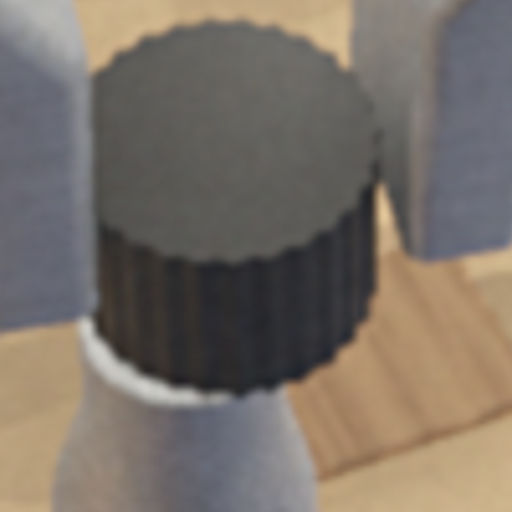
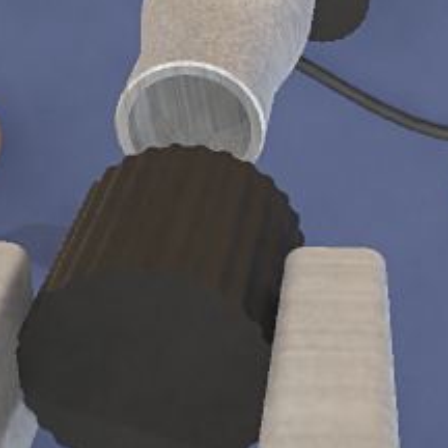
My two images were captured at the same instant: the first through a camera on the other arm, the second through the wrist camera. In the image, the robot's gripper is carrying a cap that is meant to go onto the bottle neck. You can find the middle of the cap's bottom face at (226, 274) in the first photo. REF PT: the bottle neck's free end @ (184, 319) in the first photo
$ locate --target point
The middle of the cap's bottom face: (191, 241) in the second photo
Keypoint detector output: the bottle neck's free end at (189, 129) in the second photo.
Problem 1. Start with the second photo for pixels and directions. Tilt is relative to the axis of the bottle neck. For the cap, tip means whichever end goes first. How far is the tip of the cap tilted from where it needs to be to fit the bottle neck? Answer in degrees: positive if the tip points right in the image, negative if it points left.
+2°
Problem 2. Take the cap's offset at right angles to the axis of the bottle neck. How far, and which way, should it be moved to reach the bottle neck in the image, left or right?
4 mm left
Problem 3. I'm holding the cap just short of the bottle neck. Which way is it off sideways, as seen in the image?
Right.
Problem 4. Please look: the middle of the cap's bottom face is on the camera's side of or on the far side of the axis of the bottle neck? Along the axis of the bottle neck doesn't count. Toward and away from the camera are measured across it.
Far side
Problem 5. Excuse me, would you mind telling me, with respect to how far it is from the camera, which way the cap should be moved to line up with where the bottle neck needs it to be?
Nearer the camera
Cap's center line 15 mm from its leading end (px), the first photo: (222, 160)
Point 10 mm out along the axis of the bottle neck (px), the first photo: (184, 247)
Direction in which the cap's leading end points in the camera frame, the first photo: [0.08, 0.66, 0.75]
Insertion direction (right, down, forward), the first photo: [0.05, 0.67, 0.74]
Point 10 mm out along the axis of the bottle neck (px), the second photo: (171, 183)
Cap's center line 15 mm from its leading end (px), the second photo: (155, 351)
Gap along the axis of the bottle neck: 13 mm
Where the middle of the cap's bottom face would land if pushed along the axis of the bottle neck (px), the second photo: (211, 168)
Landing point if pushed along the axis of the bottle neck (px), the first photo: (225, 365)
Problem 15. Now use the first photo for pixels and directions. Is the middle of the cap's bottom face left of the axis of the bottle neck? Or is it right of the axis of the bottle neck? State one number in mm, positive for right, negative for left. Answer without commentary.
+4
